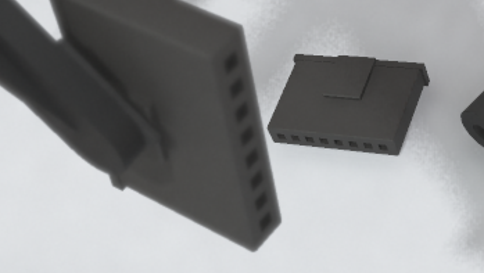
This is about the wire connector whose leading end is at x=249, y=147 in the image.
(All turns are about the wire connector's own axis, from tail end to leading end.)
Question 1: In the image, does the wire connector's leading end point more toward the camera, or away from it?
toward

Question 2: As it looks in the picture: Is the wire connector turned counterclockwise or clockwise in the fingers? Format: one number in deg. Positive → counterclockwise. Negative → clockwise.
-6

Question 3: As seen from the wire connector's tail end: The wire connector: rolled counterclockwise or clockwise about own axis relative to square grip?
counterclockwise

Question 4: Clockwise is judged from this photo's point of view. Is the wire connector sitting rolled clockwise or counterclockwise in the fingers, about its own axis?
clockwise
